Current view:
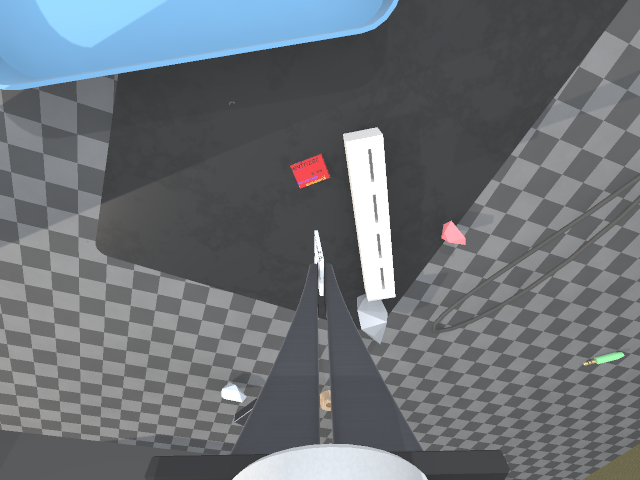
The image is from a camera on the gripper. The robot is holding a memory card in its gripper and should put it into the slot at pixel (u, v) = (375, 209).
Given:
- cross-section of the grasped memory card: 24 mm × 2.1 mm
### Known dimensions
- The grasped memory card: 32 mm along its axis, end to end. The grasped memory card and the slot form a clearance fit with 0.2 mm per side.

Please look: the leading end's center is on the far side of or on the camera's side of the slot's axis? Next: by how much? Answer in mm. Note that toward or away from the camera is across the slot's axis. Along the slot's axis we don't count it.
Camera's side, 12.9 mm
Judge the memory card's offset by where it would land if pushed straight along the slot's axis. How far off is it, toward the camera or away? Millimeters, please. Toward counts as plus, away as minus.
+12.9 mm
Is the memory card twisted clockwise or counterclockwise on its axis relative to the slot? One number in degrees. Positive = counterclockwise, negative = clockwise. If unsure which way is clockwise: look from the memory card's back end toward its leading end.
-10
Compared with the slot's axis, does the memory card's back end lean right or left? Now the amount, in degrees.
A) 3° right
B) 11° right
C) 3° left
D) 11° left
A
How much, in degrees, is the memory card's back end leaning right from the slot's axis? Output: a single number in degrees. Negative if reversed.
3
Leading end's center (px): [316, 247]
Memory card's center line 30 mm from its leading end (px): [321, 276]
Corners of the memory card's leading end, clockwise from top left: [314, 230], [317, 230], [317, 263], [314, 263]
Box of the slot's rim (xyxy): [372, 194, 378, 223]
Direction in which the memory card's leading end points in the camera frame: [-0.11, -0.50, 0.86]
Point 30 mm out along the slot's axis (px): [384, 229]
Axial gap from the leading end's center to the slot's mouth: 51.2 mm
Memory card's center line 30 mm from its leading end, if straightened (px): [318, 278]
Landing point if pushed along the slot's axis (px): [313, 209]
